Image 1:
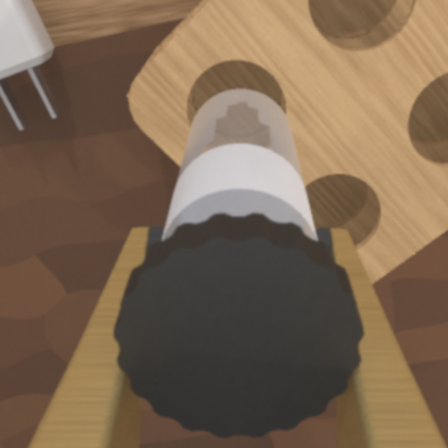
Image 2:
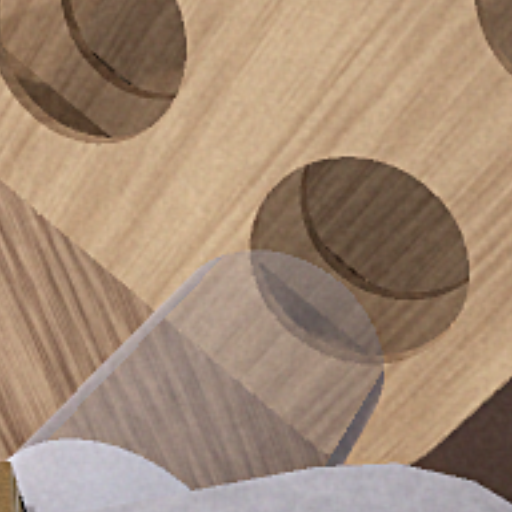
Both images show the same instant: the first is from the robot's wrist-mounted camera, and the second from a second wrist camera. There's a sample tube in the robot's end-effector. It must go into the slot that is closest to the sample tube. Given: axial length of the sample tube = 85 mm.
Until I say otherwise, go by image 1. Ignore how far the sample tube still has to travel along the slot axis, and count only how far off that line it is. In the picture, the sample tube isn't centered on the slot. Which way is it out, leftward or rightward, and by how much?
Rightward, 1.3 mm

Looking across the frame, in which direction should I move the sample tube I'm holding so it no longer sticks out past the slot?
To the left.

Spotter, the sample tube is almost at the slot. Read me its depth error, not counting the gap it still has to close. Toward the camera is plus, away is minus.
+0.7 mm
